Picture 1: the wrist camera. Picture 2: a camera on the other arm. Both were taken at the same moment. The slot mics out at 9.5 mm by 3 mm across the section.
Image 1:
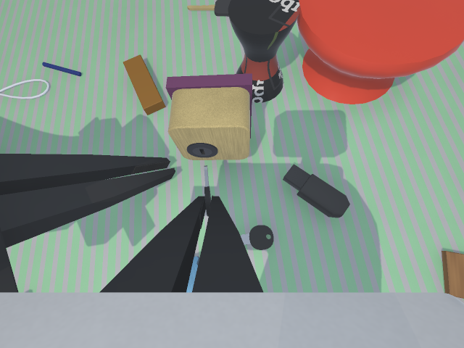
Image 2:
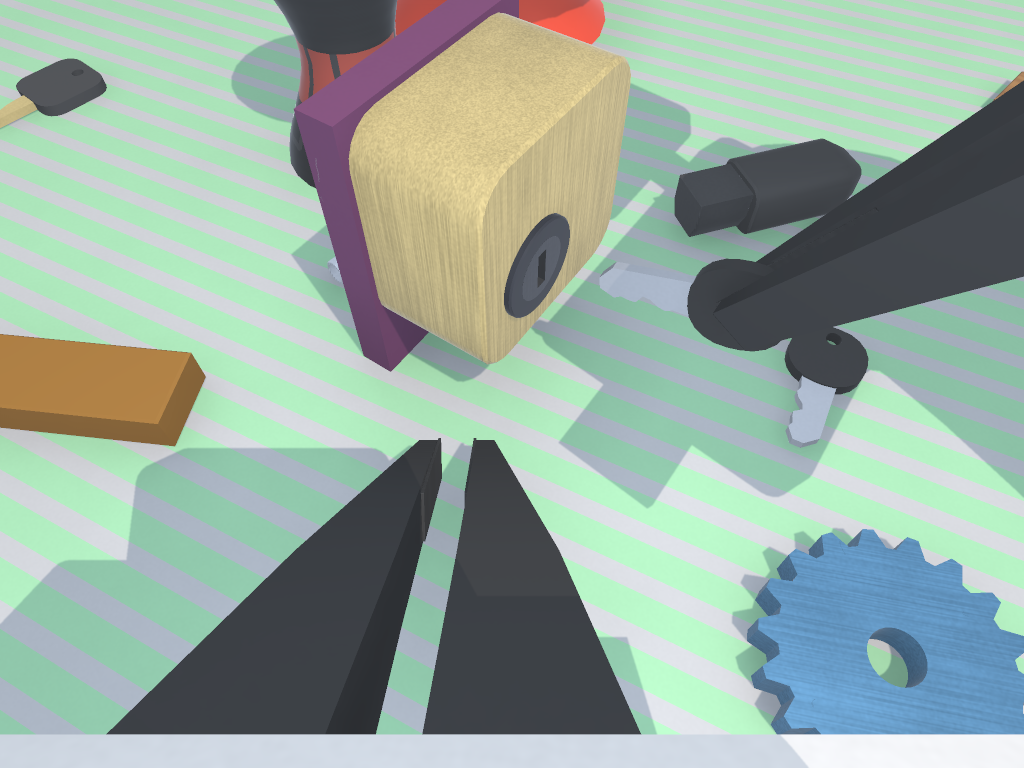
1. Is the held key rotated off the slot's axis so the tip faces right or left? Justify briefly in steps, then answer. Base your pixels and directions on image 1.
Tip at (205,166)
30 mm back along its center line: (208,203)
If it were straight, that would be at (203,206)
The difference has a component of 4.7 px right
At about 1.48 px/mm, that's 4.7 / 1.48 = 3.2 mm
Its rear end leans asin(3.2 / 30) = 6° that way, so its tip points left
So: left

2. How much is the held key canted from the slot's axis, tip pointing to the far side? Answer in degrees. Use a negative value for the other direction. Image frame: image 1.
13

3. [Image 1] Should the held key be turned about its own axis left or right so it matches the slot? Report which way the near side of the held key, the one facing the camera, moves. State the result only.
left

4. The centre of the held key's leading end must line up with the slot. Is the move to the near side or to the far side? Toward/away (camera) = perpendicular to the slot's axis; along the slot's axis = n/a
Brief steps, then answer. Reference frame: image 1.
Image 1: tip at (205,166), slot at (202,151)
Image 2: tip at (601,279), slot at (541,268)
Let g be the gap along the axis, d the offset away from image 1's camera, and s the offset to the right in image 1
s ≈ 3.2 mm
In image 1 it looks 10.5 mm out along the axis: 0.91 g + 0.42 d = 10.5
In image 2 it looks -3.4 mm across the axis (down is positive): 0.77 d - 0.63 s = -3.4
Solving: g = 12.4 mm, d = -1.8 mm
So: far side
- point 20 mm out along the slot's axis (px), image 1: (200,176)
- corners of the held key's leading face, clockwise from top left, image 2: (603,271), (603,281), (599,287), (599,277)
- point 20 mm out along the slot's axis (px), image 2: (624,309)
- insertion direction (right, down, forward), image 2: [-0.83, -0.46, 0.32]
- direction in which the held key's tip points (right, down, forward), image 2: [-0.88, -0.24, 0.40]
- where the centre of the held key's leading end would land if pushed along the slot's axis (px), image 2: (550,255)
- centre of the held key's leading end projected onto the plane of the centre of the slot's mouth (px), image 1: (206,151)
